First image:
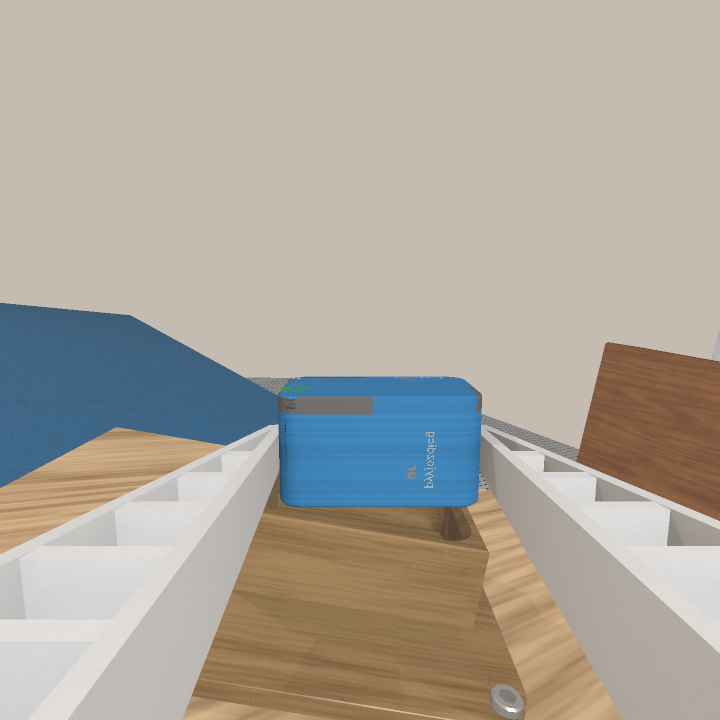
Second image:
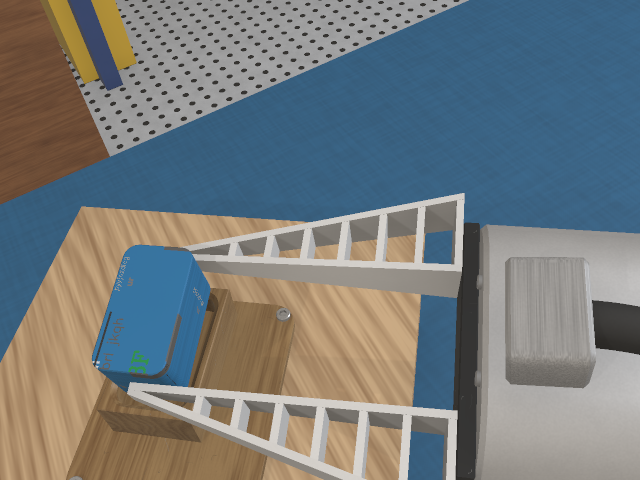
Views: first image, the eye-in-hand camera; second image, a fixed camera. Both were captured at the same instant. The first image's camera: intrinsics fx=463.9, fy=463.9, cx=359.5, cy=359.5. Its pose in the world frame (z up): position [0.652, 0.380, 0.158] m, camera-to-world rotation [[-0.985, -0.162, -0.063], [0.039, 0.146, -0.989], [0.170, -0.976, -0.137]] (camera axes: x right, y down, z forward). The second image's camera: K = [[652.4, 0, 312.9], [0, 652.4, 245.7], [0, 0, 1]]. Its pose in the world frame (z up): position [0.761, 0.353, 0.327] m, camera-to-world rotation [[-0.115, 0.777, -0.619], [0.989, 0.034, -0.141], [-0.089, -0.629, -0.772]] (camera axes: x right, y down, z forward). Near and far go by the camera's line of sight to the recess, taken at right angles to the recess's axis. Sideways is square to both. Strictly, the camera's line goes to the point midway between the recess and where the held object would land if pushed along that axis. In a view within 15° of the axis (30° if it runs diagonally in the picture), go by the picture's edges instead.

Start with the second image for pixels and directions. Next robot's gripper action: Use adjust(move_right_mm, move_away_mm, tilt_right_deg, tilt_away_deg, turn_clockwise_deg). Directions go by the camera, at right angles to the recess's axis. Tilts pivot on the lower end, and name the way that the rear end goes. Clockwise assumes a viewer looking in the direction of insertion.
adjust(-2.1, -1.8, 6, 8, 1)
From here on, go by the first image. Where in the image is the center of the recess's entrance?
(365, 497)
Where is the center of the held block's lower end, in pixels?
(377, 484)
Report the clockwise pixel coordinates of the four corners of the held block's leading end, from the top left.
(294, 466), (458, 466), (480, 507), (278, 507)
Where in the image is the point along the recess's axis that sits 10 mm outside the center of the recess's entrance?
(371, 463)
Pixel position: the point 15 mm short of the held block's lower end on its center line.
(378, 431)
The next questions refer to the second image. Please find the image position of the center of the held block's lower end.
(166, 334)
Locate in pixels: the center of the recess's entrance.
(166, 345)
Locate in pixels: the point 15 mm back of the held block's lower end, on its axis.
(154, 319)
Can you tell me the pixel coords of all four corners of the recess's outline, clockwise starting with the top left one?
(153, 290), (217, 296), (181, 409), (110, 400)
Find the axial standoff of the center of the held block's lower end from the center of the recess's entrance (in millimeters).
4.4
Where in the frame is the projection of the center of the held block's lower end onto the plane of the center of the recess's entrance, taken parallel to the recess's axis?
(169, 339)
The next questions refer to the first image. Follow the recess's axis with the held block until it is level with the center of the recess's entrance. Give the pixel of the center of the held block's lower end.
(374, 499)
